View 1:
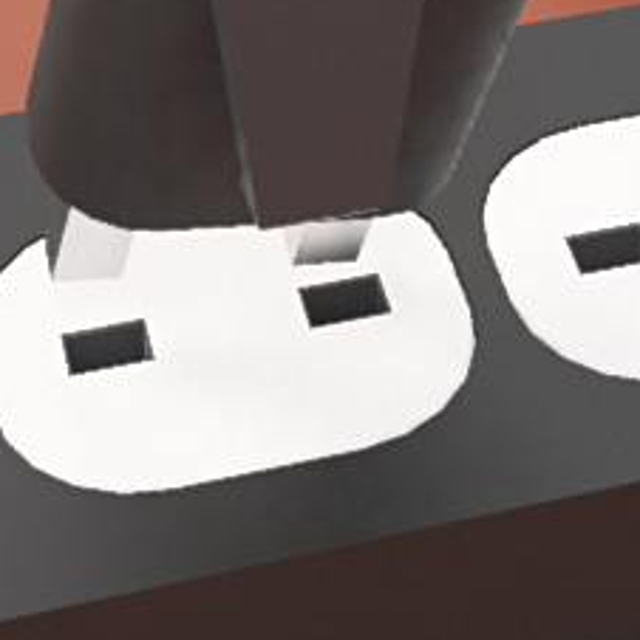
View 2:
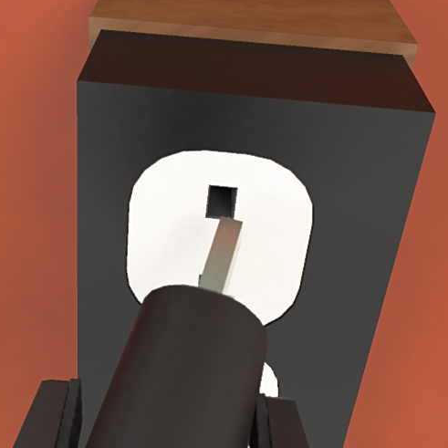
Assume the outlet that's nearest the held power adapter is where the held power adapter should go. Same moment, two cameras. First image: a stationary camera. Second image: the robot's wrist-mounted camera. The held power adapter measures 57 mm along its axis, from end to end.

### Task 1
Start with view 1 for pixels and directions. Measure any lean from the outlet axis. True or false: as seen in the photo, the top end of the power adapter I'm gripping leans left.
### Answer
False
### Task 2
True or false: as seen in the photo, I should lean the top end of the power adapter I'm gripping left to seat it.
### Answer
True
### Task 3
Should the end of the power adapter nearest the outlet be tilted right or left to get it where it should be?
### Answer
right
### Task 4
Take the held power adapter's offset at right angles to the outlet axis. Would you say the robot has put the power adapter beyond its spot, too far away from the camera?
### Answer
Yes
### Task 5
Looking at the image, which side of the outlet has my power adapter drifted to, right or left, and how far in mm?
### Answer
Left, 2 mm
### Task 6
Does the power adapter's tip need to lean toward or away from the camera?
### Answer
It needs to lean toward the camera.
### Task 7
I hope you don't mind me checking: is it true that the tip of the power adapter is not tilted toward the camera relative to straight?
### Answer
Yes
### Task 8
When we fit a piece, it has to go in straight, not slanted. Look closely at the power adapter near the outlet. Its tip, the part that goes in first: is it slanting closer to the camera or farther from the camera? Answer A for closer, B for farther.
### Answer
B
